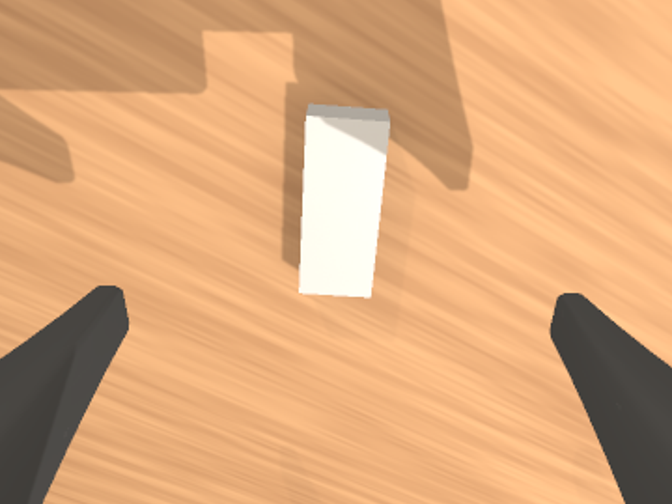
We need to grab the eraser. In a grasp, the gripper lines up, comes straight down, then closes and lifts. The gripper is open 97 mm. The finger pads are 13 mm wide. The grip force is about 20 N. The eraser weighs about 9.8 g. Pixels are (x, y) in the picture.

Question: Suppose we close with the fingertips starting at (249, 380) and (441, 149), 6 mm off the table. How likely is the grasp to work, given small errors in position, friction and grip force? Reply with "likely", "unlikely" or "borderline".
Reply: unlikely
